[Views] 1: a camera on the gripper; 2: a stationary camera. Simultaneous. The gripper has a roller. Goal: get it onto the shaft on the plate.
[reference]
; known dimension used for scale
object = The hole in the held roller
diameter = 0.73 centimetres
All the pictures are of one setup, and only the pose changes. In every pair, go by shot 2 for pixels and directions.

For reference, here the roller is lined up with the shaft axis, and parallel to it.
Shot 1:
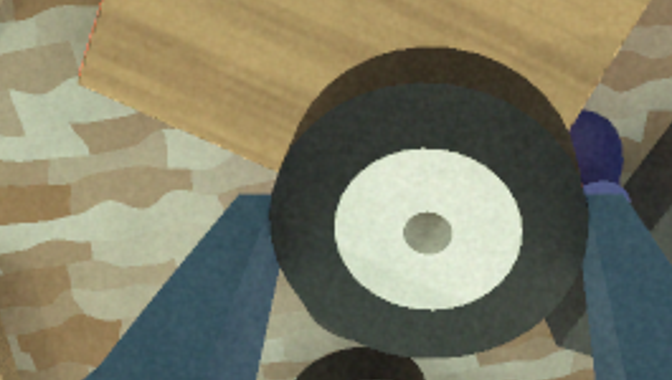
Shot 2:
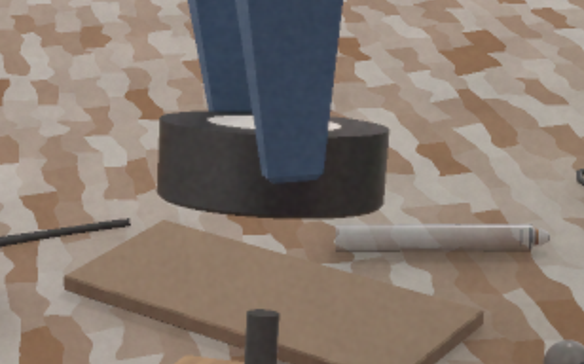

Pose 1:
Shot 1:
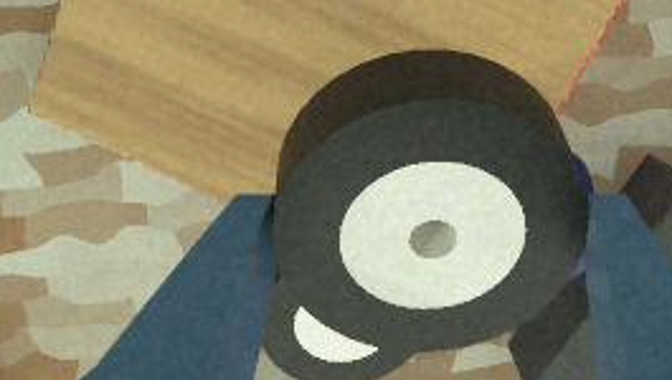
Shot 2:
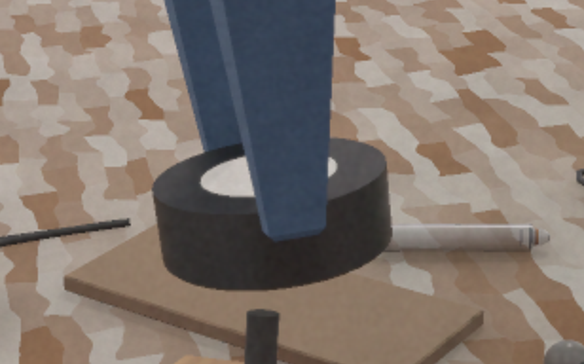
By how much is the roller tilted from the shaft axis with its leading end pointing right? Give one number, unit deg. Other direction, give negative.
9.6
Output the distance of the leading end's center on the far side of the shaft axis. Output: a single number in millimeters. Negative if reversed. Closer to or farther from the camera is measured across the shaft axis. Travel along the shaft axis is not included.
-8.2
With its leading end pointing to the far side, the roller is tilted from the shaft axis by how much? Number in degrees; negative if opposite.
10.4
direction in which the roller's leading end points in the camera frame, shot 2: [0.13, 0.89, 0.44]

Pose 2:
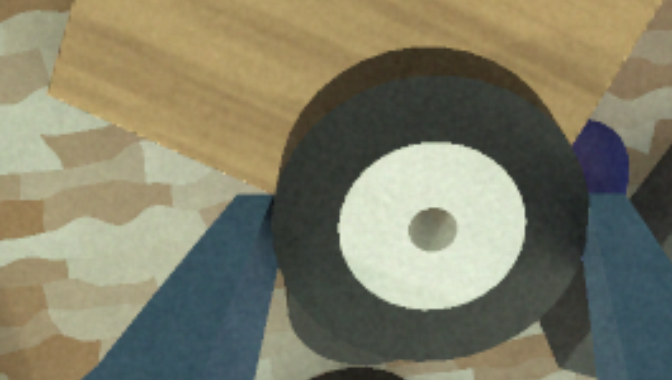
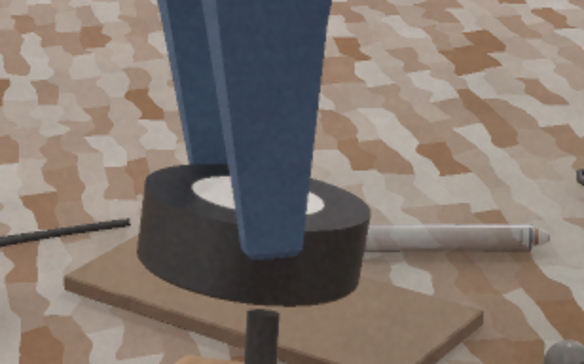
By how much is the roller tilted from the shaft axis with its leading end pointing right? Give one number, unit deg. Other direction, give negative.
-5.0
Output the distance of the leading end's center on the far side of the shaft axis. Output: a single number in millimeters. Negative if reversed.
-0.3
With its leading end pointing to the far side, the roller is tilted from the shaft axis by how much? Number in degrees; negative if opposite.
6.5
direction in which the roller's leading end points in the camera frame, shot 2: [-0.13, 0.91, 0.39]
